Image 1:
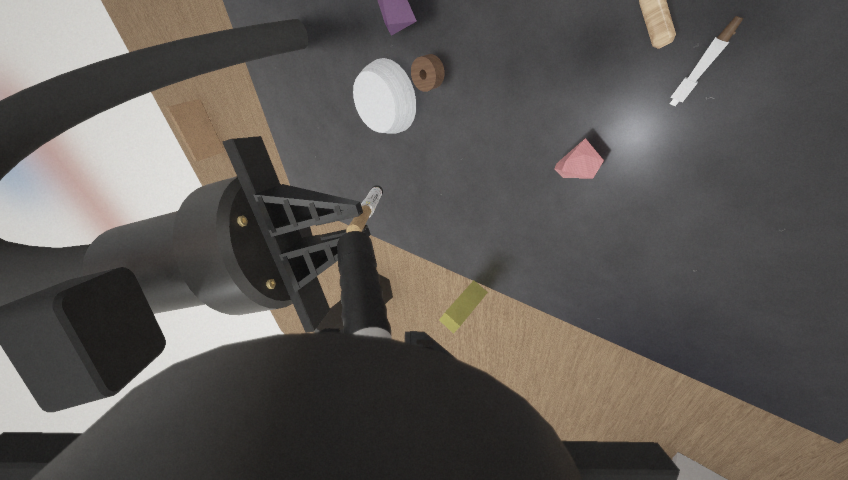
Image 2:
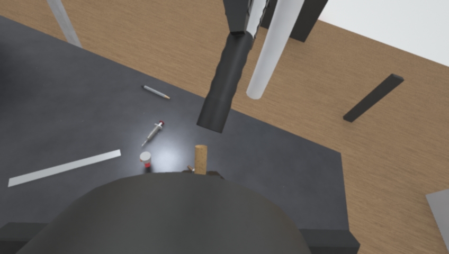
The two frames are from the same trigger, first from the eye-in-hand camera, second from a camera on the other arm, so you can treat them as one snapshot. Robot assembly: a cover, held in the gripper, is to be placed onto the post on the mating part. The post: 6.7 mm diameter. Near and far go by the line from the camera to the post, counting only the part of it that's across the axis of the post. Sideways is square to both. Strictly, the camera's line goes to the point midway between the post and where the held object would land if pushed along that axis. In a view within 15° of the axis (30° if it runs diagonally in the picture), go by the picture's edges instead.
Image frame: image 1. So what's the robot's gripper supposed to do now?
Tilt the cover's rear end 18° left and 6° towards the camera, pivoting on its leading end. Shift the cover 3.4 mm left and 2.0 mm towards the camera. Then guide it straight on.
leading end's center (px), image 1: (354, 245)
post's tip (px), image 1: (353, 231)
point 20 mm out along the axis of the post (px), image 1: (345, 245)
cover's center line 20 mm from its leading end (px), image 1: (358, 272)
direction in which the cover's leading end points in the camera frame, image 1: [-0.25, -0.51, 0.82]
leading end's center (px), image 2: (208, 129)
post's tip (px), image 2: (201, 146)
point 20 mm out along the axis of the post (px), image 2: (202, 110)
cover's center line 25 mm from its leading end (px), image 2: (223, 87)
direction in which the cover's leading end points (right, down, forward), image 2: [-0.33, 0.94, -0.03]
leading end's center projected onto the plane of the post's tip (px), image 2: (208, 146)
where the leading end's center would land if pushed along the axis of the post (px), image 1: (358, 238)
